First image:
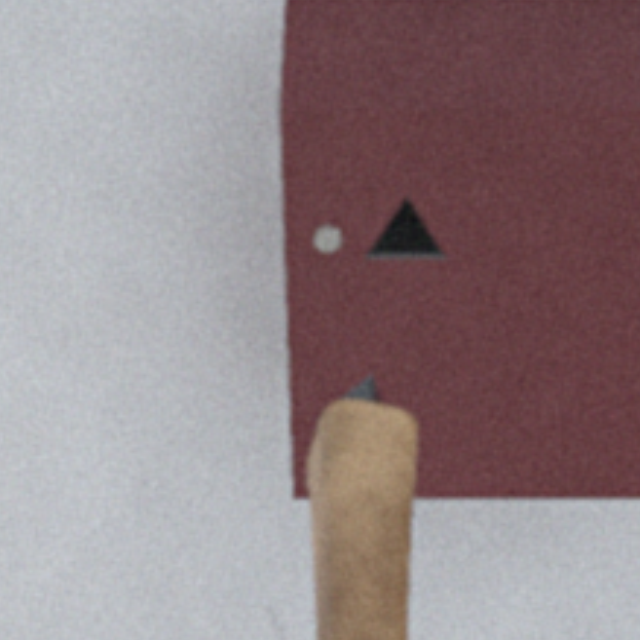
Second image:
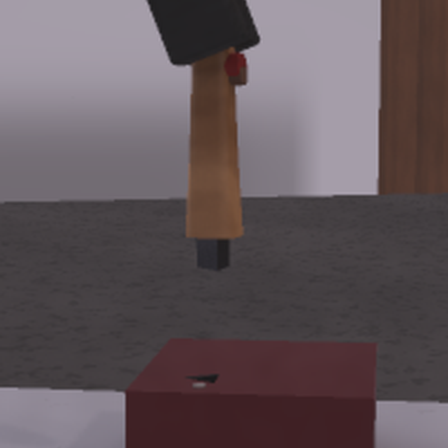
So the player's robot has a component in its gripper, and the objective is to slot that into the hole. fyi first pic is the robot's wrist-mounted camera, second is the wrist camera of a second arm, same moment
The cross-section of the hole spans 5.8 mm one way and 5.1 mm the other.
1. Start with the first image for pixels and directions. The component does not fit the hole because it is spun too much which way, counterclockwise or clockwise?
clockwise

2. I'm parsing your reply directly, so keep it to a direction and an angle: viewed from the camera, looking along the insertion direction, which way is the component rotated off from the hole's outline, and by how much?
clockwise 14°

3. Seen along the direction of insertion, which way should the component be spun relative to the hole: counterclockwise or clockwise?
It should be spun counterclockwise.

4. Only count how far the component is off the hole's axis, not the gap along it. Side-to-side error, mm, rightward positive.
-3.4 mm

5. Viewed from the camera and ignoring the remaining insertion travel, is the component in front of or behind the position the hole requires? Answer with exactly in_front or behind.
behind

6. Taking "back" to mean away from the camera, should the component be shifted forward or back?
forward

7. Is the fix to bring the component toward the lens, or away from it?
Toward the lens, 2.0 mm.
